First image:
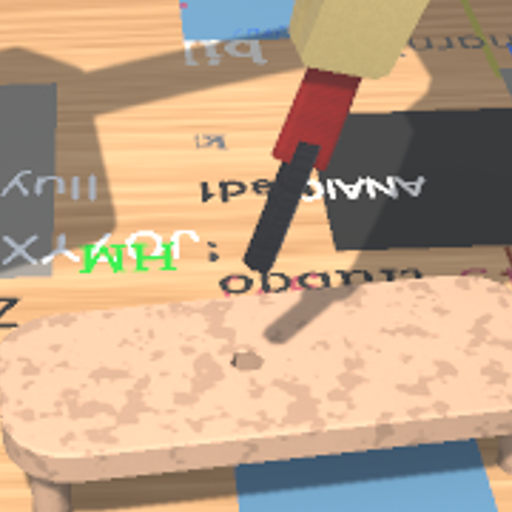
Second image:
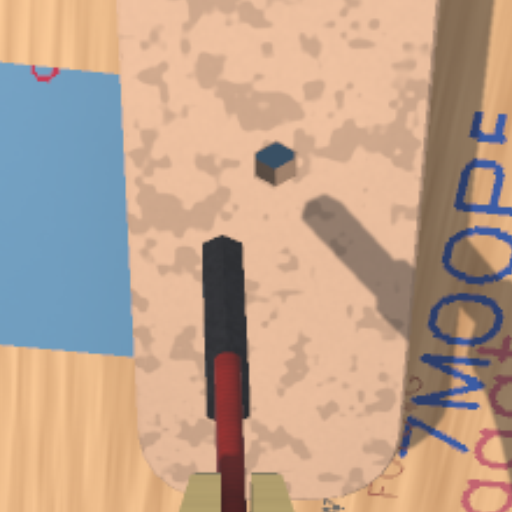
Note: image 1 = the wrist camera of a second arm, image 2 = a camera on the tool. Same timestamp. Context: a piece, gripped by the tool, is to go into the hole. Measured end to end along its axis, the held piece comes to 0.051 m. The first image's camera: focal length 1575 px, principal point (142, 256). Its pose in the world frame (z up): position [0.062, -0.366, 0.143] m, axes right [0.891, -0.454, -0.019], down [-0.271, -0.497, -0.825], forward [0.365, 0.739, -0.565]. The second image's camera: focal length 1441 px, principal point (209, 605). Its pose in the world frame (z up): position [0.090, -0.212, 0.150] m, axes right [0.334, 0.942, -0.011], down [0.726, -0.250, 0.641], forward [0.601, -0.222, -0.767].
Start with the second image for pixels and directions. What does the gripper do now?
Tilt the piece's tail end 19.0° towards the camera, pivoting on its leading end. Shift the piece 5.2 mm right. Then guide it straight in.
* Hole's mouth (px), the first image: (247, 360)
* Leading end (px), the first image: (257, 265)
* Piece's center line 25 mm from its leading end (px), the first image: (330, 83)
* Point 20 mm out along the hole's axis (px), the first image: (250, 232)
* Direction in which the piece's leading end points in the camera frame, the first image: [-0.30, 0.83, 0.47]
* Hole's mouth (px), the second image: (276, 165)
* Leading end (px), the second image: (222, 250)
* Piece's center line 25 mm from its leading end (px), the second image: (231, 482)
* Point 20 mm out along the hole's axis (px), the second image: (281, 259)
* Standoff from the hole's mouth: 18.7 mm
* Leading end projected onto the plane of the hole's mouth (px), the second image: (222, 163)
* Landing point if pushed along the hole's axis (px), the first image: (253, 385)
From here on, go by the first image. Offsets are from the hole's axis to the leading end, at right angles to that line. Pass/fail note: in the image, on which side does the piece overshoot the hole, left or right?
Right
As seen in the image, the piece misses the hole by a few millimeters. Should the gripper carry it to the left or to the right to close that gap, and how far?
To the left, 0.9 mm
